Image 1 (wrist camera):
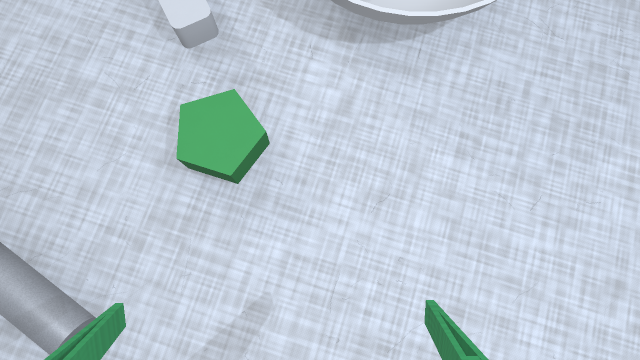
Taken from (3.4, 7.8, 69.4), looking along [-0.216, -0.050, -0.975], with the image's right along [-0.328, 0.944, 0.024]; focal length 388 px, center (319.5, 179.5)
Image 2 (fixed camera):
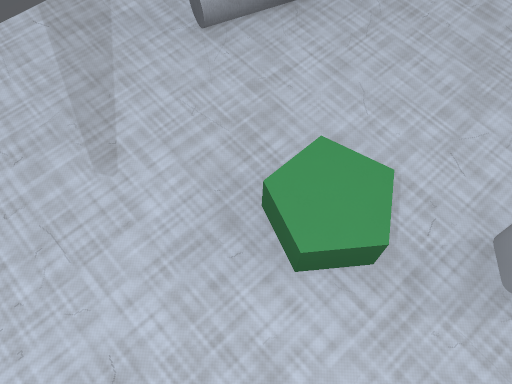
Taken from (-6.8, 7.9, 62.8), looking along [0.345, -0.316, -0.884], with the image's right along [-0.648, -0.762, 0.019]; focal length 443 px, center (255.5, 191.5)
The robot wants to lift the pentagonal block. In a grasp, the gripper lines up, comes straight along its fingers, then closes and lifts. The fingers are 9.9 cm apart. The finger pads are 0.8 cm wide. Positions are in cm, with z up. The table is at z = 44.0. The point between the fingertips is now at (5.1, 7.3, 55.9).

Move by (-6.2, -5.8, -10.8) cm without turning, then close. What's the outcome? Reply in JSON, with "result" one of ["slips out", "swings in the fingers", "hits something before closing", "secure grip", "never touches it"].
{"result": "secure grip"}

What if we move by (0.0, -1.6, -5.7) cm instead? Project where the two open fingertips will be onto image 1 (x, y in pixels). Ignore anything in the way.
(149, 288) and (357, 286)

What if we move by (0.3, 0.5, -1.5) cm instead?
(154, 323) and (425, 320)

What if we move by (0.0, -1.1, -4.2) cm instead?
(147, 294) and (373, 292)

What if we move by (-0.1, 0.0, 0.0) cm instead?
(125, 312) and (425, 308)
